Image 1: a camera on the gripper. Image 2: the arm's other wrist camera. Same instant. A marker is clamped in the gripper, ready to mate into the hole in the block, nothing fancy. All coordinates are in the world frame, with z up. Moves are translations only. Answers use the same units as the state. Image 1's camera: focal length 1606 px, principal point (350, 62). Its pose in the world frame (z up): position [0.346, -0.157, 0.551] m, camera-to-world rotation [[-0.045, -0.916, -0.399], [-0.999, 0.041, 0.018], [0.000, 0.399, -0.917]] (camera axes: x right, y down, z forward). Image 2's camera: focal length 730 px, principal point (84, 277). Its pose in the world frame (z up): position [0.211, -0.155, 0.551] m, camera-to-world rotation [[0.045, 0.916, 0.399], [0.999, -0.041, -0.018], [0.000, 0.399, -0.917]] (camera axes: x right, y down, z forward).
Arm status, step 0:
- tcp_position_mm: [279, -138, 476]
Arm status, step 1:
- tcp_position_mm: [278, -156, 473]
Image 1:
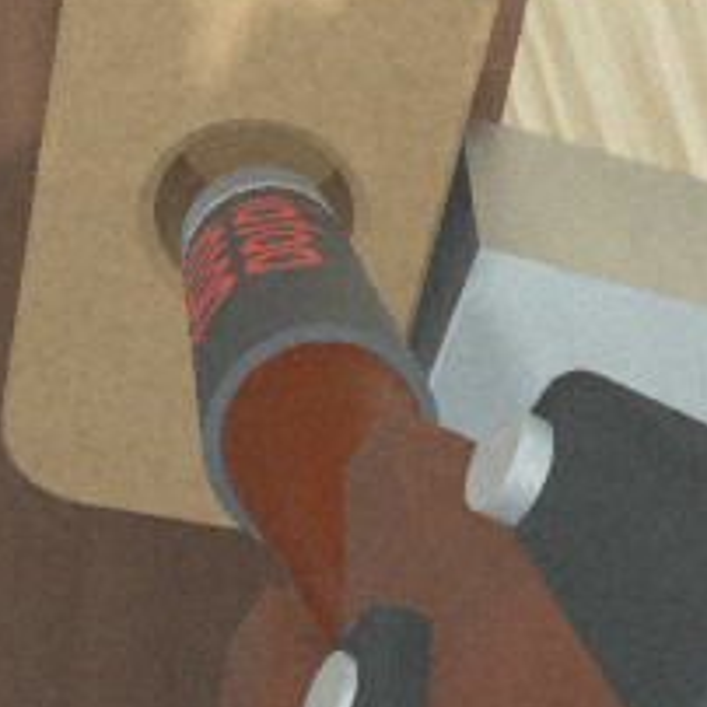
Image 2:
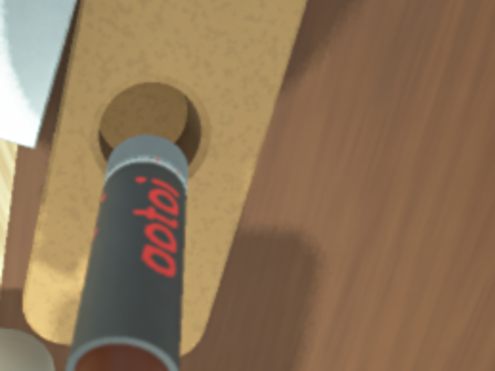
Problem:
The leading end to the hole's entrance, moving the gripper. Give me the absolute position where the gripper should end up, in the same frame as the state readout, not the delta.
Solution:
[274, -154, 461]
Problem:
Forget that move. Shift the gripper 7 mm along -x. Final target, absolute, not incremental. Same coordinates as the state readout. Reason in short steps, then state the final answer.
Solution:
Now at [278, -156, 473]
Move by [-7, 0, 0]
x: 278 - 7 = 271
y: -156 + 0 = -156
z: 473 + 0 = 473
Answer: [271, -156, 473]
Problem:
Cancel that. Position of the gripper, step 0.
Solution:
[279, -138, 476]
